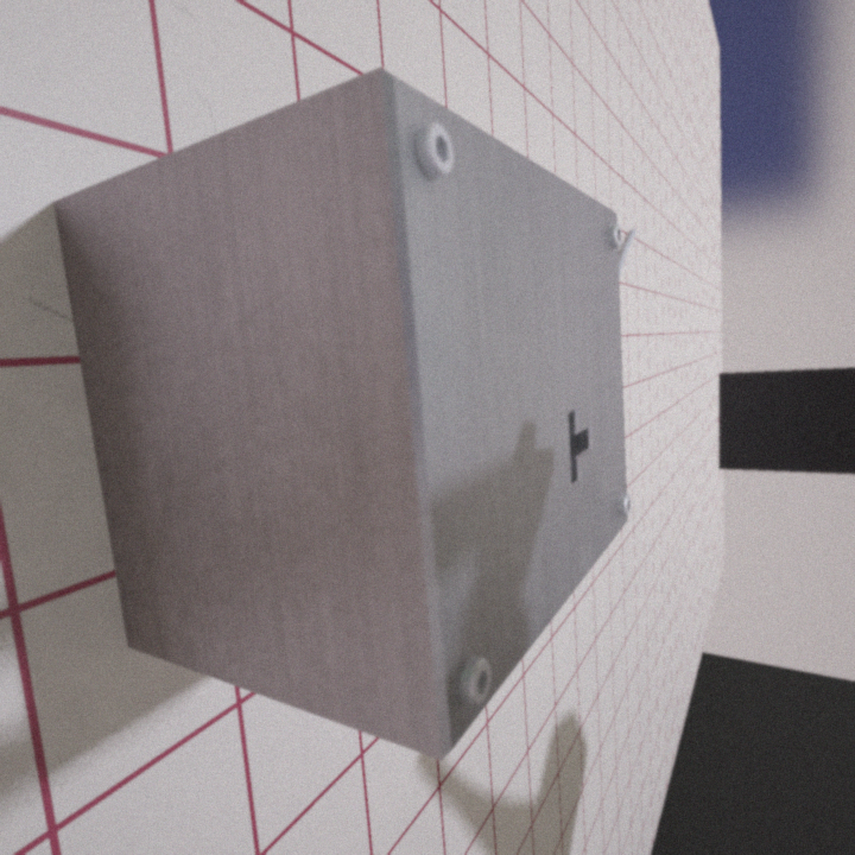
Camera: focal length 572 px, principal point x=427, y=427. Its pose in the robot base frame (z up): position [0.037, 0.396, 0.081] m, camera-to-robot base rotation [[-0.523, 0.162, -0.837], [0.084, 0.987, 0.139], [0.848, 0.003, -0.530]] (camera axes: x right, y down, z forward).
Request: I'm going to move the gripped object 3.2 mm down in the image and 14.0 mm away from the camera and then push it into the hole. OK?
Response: Not yet. Roll the gripped object 8.8 deg counterclockwise, as seen from its rear end. Then make that move, and guide it straight in.
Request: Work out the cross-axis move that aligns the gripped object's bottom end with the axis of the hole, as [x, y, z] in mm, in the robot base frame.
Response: [-13.2, 5.6, 0.0]
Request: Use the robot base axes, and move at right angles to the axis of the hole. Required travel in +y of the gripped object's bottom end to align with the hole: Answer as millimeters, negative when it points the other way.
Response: 5.6
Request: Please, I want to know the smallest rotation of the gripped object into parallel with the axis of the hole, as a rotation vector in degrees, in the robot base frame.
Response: [0, 0, 0]
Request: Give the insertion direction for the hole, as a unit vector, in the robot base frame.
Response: [0.00, 0.00, -1.00]
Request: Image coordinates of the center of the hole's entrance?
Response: x=581, y=443
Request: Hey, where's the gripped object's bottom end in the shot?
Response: x=722, y=421
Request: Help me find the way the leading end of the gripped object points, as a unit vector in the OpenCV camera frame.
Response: [-0.85, 0.00, 0.53]
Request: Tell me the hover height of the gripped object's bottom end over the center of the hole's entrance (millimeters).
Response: 20.9
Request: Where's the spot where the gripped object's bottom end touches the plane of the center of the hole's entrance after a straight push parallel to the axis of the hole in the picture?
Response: x=550, y=421
